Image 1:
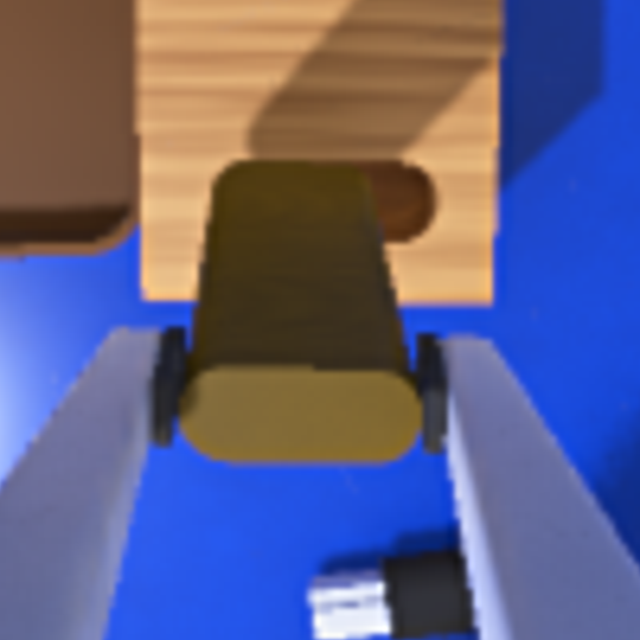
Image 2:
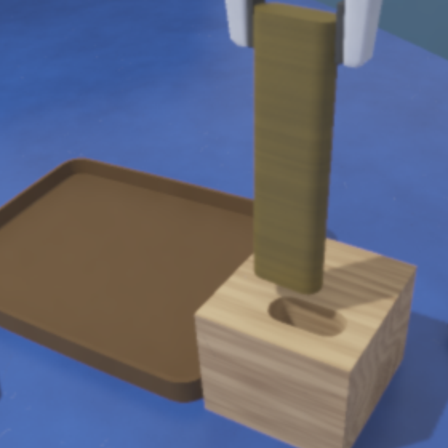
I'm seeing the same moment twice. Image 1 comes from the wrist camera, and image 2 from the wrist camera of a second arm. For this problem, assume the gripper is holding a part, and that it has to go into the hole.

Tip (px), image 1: (291, 193)
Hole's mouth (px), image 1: (350, 201)
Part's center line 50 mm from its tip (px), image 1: (295, 293)
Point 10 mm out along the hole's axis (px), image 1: (352, 218)
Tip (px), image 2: (287, 277)
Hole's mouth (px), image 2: (307, 316)
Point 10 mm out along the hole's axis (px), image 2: (307, 293)
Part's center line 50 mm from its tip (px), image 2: (292, 144)
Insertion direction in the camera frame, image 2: [0.00, 0.77, 0.64]
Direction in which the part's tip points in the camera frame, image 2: [-0.03, 0.76, 0.65]
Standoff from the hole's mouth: 10 mm
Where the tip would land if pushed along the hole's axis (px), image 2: (287, 301)
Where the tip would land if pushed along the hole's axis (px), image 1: (292, 177)
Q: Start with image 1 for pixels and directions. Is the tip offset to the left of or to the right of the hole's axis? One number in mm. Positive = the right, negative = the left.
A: -9
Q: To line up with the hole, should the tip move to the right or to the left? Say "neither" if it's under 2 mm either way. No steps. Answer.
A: Right
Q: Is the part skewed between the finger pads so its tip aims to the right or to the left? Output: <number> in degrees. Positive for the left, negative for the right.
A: 1.4
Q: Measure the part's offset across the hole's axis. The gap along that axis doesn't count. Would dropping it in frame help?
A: Yes
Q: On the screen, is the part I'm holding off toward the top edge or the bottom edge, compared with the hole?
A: top
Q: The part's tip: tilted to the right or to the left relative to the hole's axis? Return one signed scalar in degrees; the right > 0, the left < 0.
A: -1.4
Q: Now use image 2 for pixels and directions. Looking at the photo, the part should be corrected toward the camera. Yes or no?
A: Yes
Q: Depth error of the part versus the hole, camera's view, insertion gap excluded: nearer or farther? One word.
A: farther
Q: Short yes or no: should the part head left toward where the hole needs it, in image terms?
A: No
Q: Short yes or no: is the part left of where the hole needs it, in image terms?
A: Yes
